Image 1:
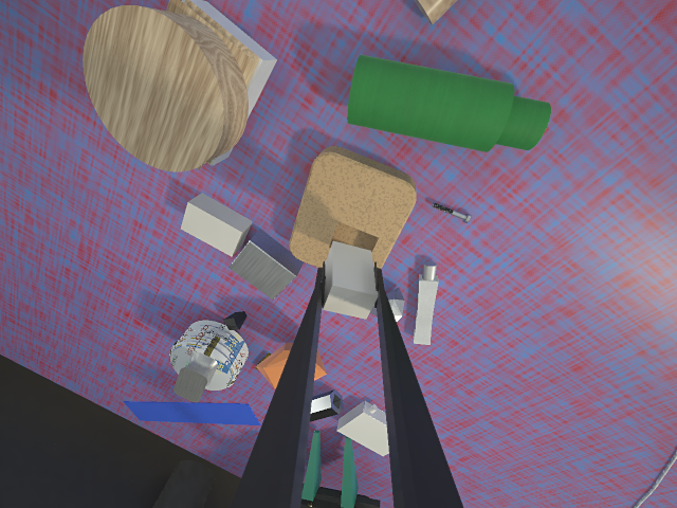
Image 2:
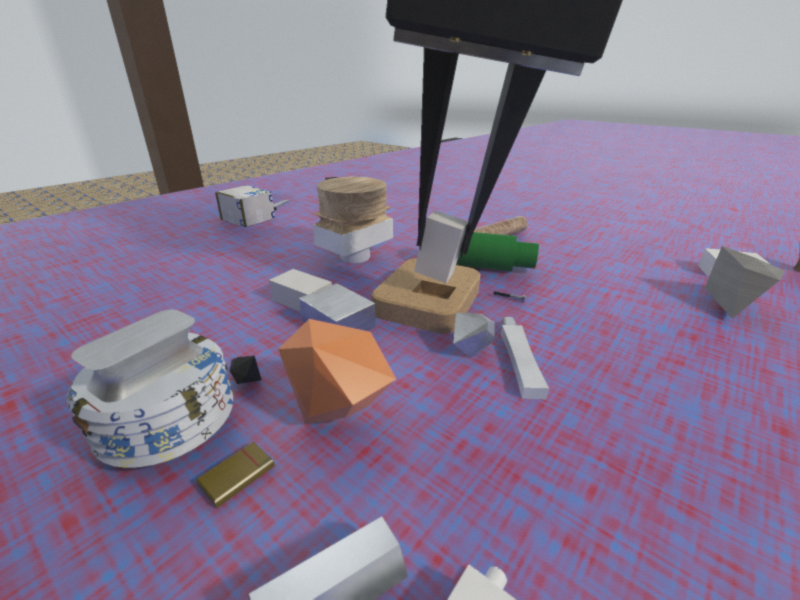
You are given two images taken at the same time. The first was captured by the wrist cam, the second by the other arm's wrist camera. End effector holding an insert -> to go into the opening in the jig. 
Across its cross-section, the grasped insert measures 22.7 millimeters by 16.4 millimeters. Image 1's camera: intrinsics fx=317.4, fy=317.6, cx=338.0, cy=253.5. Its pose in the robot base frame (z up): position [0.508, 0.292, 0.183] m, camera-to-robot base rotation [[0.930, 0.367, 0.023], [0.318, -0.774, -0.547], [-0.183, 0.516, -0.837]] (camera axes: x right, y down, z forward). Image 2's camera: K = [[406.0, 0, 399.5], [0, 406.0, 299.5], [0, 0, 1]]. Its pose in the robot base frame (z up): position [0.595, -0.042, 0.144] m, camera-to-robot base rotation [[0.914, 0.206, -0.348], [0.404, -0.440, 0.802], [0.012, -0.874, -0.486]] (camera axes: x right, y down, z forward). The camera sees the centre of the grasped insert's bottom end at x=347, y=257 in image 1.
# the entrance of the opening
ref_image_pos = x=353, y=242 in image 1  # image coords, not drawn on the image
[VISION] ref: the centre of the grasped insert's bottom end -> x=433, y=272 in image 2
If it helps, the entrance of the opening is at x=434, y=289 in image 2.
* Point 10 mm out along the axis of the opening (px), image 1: x=350, y=251
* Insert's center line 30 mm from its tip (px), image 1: x=349, y=291
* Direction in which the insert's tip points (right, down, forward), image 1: [0.00, -0.57, 0.82]
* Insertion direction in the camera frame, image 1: [0.18, -0.52, 0.84]
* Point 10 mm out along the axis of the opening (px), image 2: x=435, y=276
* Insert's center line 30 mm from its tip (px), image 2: x=445, y=231
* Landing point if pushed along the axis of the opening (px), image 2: x=432, y=290
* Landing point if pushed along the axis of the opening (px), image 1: x=351, y=245

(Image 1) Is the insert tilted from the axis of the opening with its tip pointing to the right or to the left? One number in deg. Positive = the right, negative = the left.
-11

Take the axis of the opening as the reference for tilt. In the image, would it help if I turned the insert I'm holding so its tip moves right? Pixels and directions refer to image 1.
Yes

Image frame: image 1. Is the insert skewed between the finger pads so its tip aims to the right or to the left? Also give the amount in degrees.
Left, 2 deg

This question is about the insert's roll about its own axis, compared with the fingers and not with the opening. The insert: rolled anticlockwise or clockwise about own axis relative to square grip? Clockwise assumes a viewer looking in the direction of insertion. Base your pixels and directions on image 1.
Clockwise

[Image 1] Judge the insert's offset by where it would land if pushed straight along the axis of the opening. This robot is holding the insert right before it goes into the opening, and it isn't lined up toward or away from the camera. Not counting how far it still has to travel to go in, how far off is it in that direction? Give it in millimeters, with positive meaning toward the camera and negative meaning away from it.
-2.2 mm

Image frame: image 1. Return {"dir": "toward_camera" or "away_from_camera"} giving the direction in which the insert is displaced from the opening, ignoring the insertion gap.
{"dir": "away_from_camera"}

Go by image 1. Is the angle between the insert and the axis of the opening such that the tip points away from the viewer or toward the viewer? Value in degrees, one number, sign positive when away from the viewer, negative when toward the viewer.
-1

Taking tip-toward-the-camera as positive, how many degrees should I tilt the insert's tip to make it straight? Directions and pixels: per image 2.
3 degrees
